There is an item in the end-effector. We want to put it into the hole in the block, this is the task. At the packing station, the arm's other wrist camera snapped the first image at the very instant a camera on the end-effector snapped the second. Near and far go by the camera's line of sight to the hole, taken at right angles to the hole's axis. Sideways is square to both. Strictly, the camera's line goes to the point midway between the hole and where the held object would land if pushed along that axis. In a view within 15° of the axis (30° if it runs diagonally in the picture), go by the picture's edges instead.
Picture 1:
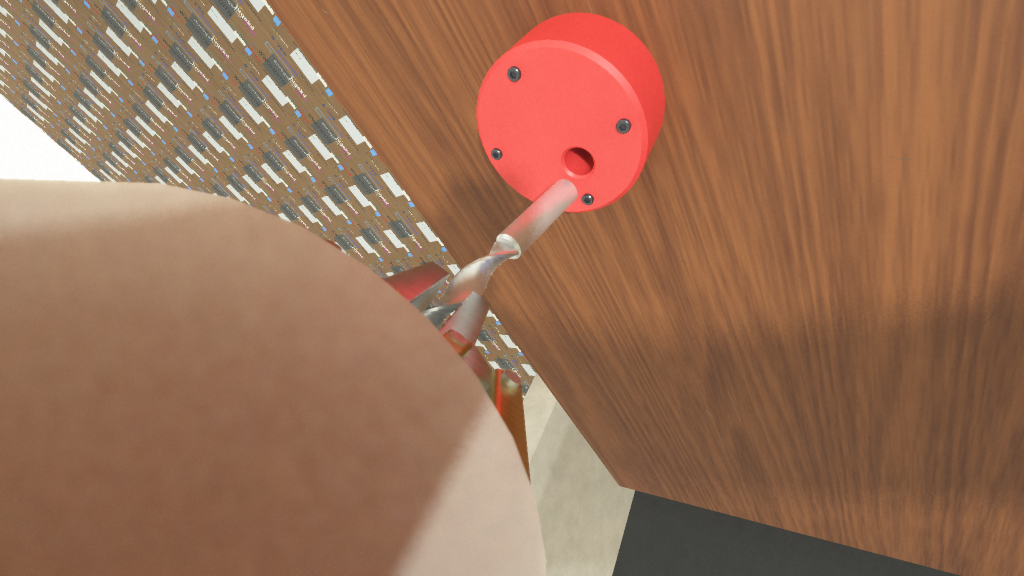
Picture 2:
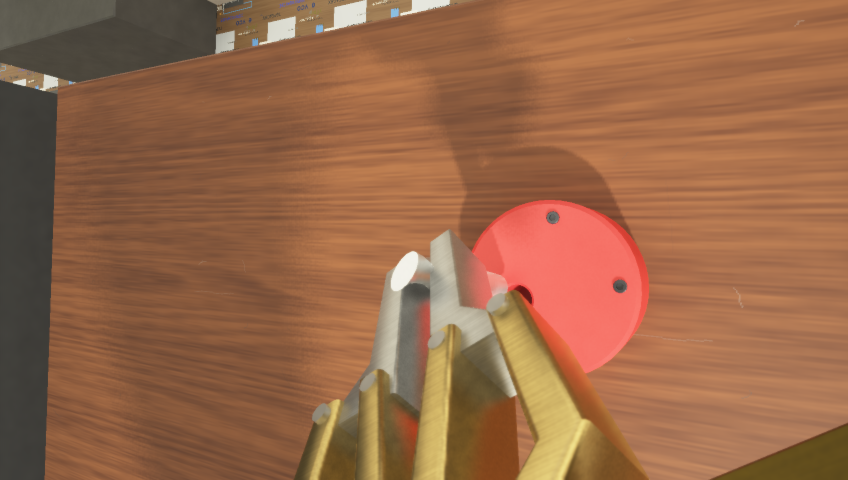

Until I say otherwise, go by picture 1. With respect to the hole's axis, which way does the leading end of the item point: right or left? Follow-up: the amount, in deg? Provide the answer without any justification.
right, 10°
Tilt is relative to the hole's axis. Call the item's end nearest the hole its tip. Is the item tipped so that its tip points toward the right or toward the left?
Its tip points toward the right.
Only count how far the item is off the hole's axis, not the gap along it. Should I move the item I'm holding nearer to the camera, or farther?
I should move it nearer.
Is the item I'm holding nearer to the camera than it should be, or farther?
It's farther than it should be.
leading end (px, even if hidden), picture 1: (567, 190)
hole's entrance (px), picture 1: (577, 163)
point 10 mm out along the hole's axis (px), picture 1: (569, 176)
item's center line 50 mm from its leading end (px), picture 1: (500, 253)
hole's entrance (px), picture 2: (516, 299)
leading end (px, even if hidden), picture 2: (495, 287)
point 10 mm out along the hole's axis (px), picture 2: (508, 301)
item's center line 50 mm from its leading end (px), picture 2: (463, 281)
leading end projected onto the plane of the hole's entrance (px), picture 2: (501, 286)
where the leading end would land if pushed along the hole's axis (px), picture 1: (573, 179)
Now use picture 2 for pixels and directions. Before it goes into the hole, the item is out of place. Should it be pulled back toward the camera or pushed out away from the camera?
Pulled back
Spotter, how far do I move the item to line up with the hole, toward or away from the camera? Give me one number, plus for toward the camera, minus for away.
+5.3 mm
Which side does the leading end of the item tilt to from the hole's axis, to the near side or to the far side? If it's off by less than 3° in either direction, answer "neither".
far side
